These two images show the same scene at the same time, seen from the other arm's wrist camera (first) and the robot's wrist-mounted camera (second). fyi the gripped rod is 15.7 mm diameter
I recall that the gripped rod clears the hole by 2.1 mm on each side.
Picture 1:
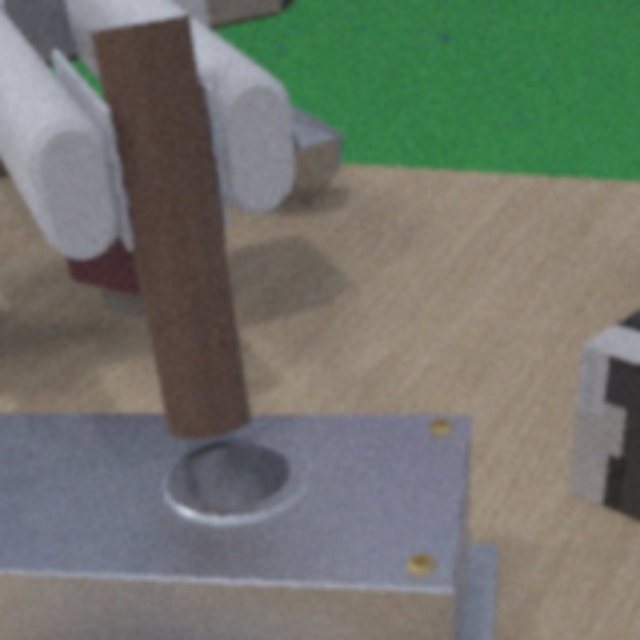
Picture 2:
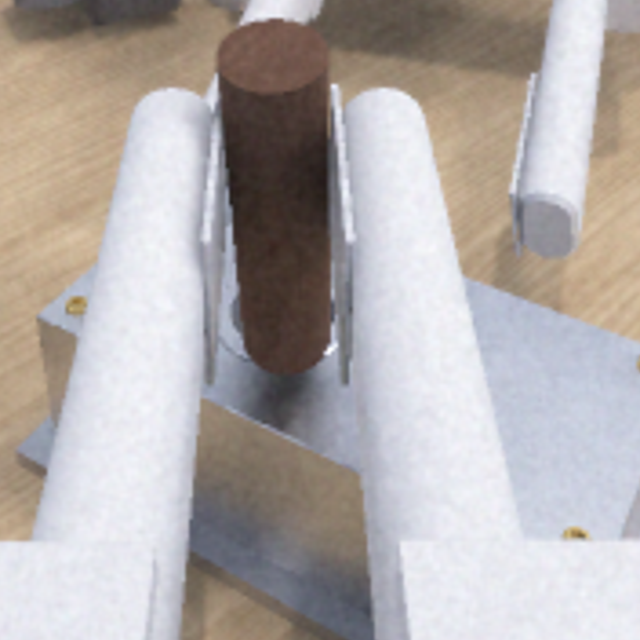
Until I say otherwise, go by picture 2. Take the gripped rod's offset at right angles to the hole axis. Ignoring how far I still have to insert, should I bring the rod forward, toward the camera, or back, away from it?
I should bring it back.
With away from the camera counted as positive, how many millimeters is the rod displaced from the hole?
-11.6 mm
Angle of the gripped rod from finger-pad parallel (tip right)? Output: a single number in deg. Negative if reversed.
+2
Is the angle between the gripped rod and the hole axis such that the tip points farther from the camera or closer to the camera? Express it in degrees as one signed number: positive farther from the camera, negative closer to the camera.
+11
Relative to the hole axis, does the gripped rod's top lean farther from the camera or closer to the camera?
closer
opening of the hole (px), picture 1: (236, 475)
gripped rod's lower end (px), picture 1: (209, 423)
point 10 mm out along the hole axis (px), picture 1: (229, 426)
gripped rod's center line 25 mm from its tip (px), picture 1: (186, 287)
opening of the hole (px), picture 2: (282, 310)
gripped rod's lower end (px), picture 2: (286, 336)
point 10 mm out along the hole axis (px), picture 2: (282, 269)
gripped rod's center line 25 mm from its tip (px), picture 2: (282, 244)
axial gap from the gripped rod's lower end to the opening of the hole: 4.8 mm
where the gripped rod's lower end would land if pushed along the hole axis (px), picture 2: (286, 356)
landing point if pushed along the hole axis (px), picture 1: (213, 446)
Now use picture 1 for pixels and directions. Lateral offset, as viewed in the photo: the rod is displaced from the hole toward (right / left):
Left
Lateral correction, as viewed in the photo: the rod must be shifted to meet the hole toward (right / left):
Right
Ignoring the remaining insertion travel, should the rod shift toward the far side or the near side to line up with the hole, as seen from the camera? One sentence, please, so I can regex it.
It should shift toward the near side.
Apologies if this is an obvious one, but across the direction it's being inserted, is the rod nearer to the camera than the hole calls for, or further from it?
further
